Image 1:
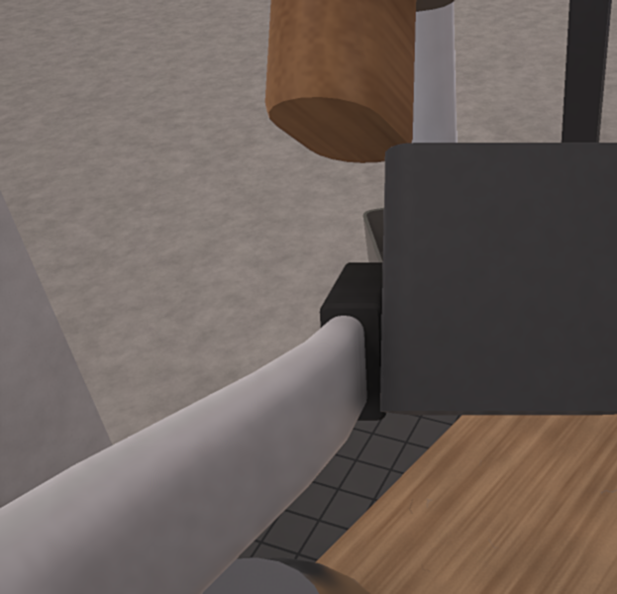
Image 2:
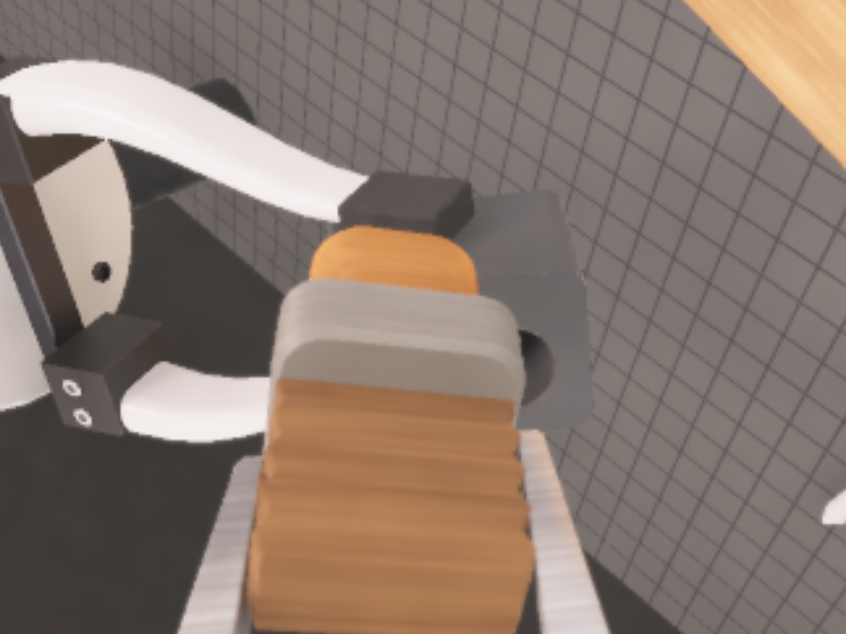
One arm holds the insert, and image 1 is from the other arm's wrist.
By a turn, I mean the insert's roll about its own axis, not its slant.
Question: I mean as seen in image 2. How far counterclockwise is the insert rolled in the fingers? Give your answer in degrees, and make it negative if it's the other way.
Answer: -13

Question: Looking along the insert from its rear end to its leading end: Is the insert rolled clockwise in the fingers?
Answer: yes

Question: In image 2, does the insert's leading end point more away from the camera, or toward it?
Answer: away
